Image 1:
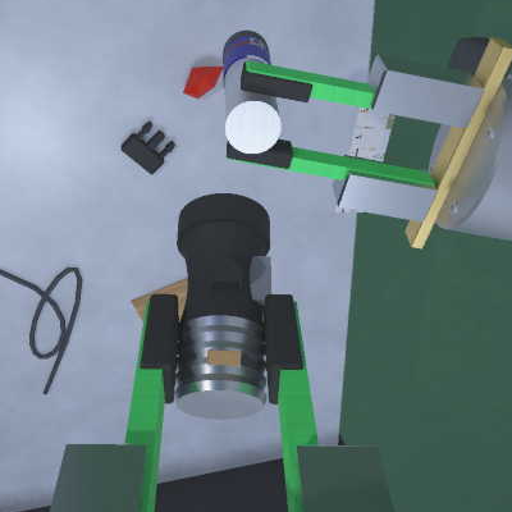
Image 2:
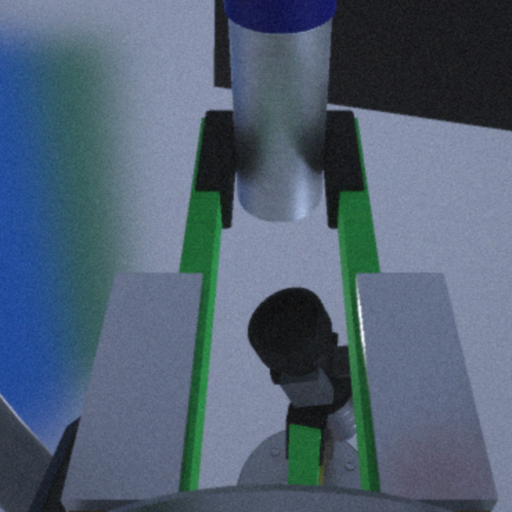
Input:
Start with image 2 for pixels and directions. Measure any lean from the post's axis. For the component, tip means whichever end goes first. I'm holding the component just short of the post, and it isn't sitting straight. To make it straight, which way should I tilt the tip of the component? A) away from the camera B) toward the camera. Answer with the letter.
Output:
B
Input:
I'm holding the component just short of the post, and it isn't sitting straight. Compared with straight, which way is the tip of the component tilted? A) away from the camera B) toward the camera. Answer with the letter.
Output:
A
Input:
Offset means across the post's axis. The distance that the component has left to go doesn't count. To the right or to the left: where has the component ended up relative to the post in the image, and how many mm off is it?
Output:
To the right, 1.8 mm
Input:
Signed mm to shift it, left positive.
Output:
1.8 mm
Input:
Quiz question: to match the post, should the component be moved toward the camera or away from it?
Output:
Toward it
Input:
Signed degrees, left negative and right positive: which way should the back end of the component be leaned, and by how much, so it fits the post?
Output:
-22°
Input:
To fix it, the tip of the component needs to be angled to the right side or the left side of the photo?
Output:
It needs to be angled to the right side.
